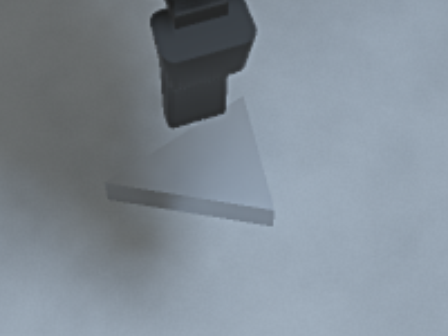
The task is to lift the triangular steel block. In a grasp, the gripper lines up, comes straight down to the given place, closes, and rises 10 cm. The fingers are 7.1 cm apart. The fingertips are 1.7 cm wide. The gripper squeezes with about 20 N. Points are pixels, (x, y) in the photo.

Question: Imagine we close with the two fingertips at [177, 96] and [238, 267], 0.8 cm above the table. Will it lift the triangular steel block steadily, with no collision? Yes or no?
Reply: Yes
